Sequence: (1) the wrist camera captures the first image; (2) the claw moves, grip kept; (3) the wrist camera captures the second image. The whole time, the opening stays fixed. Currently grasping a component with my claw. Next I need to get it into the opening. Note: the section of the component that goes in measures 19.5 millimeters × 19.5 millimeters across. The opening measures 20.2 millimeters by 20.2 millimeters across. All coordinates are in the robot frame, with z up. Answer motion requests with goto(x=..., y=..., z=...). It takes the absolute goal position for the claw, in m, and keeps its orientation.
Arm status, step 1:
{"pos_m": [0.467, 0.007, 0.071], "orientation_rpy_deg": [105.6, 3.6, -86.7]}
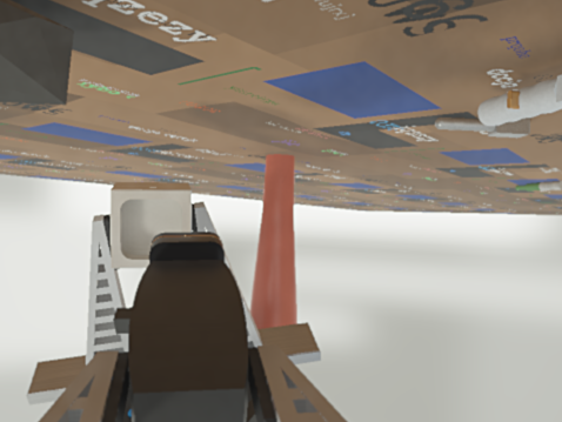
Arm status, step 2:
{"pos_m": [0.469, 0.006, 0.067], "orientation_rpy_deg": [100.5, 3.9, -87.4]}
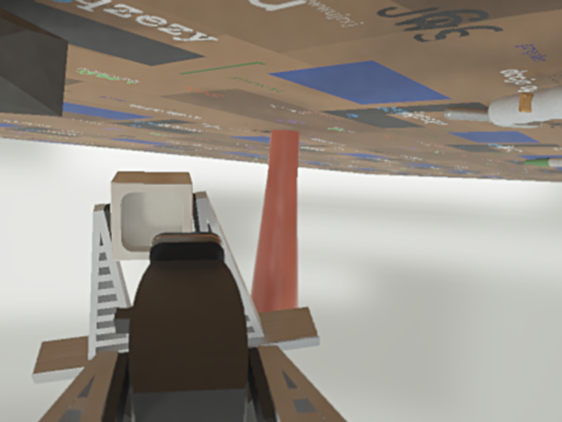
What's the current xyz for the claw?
[0.469, 0.006, 0.067]
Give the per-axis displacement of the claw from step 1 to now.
[0.002, -0.001, -0.004]
